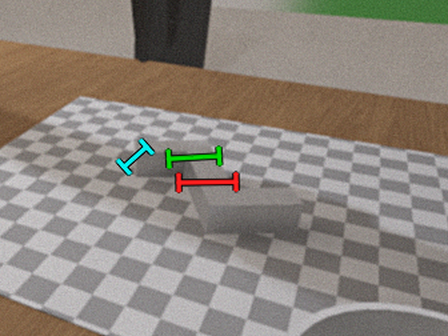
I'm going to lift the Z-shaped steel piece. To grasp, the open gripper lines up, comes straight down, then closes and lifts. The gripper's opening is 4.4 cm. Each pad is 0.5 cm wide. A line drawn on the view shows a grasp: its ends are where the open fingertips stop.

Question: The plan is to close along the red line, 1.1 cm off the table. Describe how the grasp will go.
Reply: It's held firmly, and lifts cleanly.
